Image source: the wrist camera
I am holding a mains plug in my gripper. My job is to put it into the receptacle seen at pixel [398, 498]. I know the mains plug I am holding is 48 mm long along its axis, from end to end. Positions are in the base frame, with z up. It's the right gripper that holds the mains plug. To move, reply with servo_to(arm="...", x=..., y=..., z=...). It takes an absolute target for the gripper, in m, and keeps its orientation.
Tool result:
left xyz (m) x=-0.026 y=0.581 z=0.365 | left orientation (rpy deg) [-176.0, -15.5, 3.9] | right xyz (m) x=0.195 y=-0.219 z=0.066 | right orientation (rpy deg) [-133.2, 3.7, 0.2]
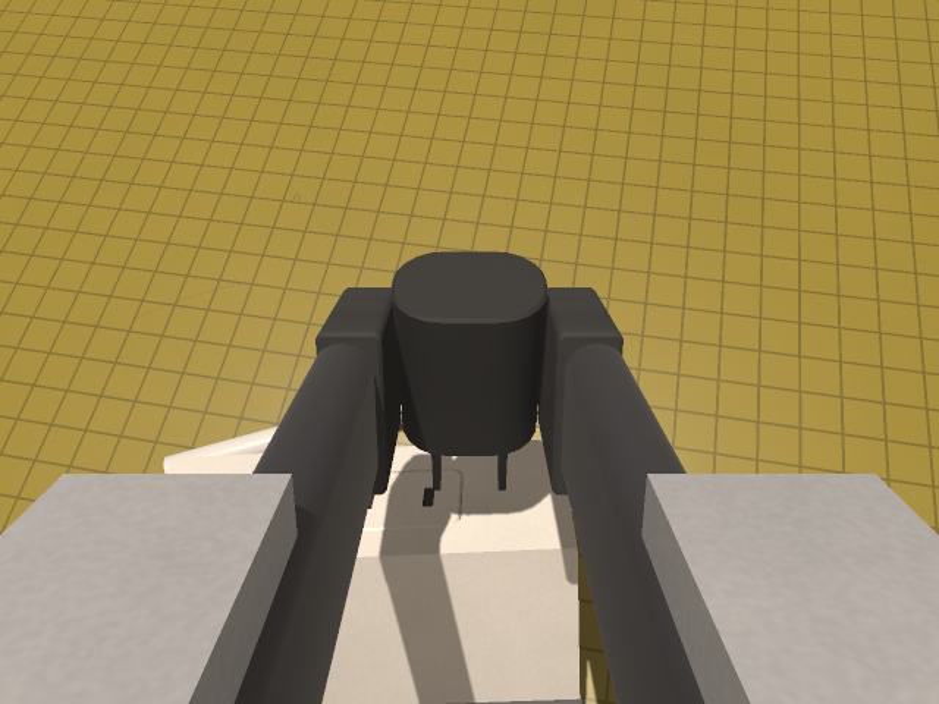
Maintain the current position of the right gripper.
servo_to(arm="right", x=0.195, y=-0.219, z=0.066)

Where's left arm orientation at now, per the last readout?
[-176.0, -15.5, 3.9]
